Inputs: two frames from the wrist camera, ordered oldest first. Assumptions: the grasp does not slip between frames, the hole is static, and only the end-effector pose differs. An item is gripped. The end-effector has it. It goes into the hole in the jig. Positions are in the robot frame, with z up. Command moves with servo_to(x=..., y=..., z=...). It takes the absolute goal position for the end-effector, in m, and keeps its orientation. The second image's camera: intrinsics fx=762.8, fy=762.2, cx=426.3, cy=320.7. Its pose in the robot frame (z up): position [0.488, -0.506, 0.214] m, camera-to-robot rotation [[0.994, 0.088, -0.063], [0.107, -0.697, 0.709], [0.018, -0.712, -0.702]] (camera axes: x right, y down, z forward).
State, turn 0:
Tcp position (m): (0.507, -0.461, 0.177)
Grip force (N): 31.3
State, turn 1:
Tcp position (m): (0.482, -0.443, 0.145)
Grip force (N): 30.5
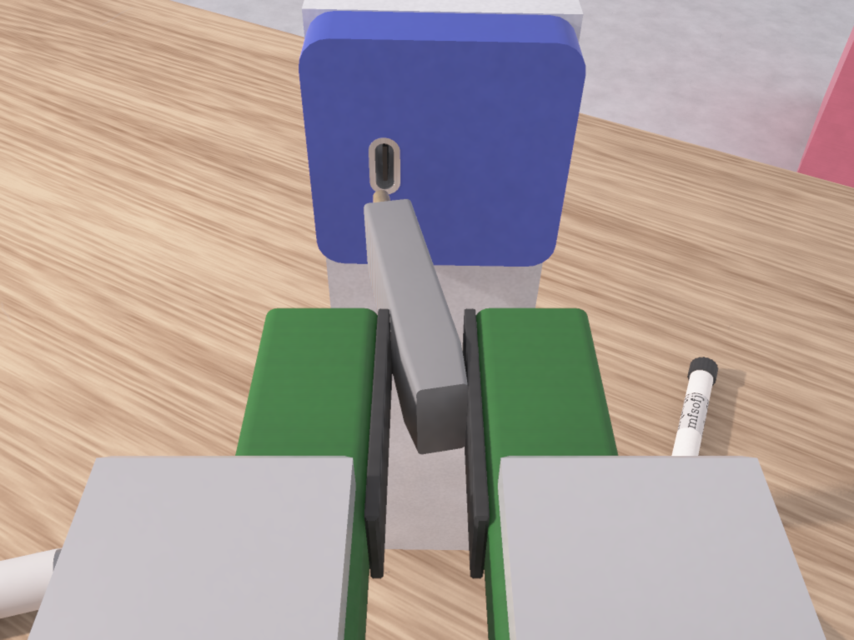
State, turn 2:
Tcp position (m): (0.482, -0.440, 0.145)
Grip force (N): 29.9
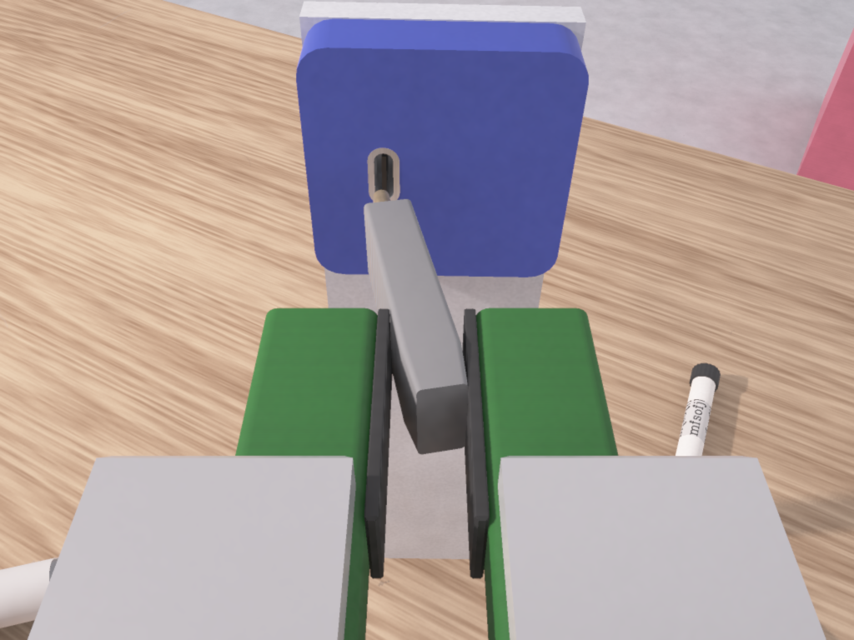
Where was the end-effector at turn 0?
(0.507, -0.461, 0.177)

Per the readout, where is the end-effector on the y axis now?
-0.440 m
